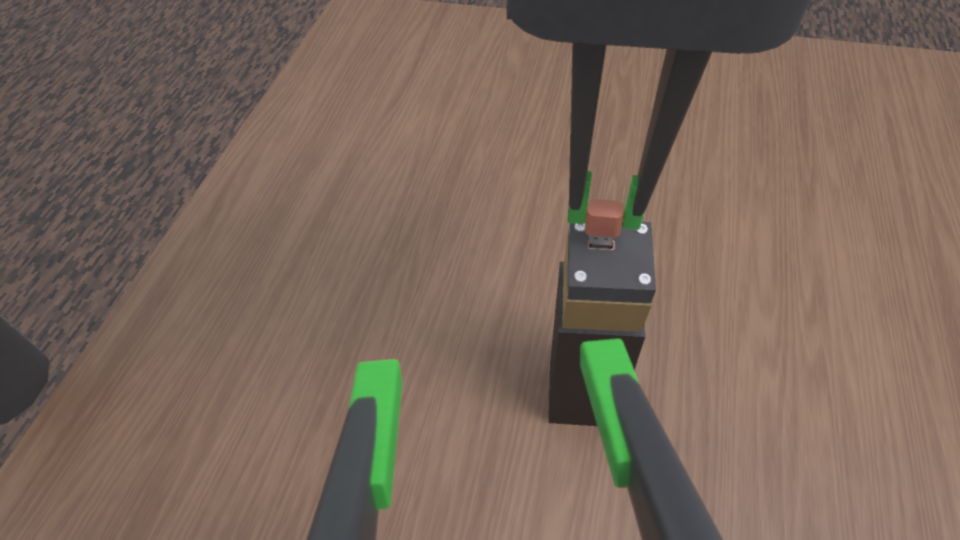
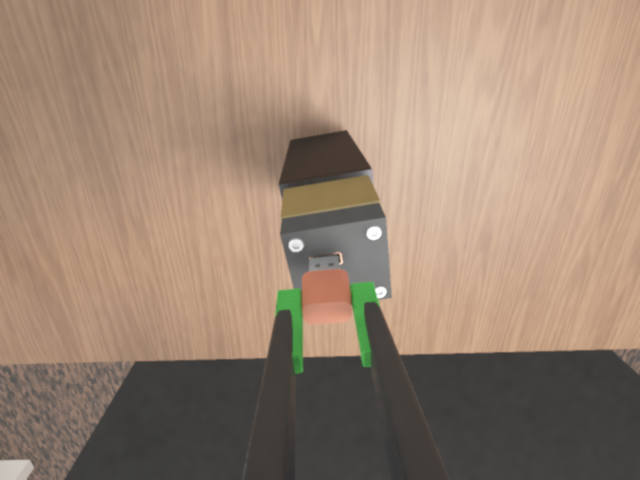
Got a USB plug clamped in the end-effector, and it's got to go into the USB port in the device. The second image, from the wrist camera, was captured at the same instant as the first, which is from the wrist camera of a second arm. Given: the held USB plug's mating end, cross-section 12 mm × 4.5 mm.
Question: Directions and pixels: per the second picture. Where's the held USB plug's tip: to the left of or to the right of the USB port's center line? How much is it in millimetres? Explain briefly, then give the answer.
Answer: Tip at (324, 261), USB port at (325, 260)
Gap along the axis ≈ 1.9 mm
Pushed straight in, it lands at (323, 258)
Its miss has a component of 1.7 px to the left
Scale that way ≈ 2.39 px/mm
Offset = 1.7 / 2.39 = 0.7 mm
Final answer: left, 0.7 mm
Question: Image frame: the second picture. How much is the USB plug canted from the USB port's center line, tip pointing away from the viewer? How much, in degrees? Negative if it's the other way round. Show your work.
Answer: If it were straight, the USB plug would be seen about 34° from end-on
It's seen about 37° from end-on
Its rear end leans 37 - 34 = 3° away from the viewer, so its tip points toward the viewer
Final answer: -3
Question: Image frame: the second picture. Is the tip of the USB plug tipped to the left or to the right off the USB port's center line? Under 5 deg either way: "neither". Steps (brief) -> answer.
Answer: Tip at (324, 261)
20 mm back along its center line: (326, 293)
If it were straight, that would be at (327, 291)
The difference has a component of 1.2 px to the left
At about 2.73 px/mm, that's 1.2 / 2.73 = 0.4 mm
Its rear end leans asin(0.4 / 20) = 1° that way, so its tip points to the right
Final answer: neither
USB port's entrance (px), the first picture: (601, 244)
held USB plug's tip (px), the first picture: (600, 240)
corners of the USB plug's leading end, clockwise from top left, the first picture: (588, 236), (612, 238), (611, 245), (588, 243)
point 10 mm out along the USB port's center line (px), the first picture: (603, 233)
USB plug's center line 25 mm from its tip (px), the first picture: (604, 213)
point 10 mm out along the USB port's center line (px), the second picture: (327, 274)
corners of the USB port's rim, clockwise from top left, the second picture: (310, 257), (339, 253), (341, 262), (312, 267)
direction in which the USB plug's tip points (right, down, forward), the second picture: [-0.03, -0.55, 0.83]
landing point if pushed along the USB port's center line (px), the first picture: (599, 242)
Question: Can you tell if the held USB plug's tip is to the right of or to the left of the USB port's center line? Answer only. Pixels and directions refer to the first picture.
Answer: left
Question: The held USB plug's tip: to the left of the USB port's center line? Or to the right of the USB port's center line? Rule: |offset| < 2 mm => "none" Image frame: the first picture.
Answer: none
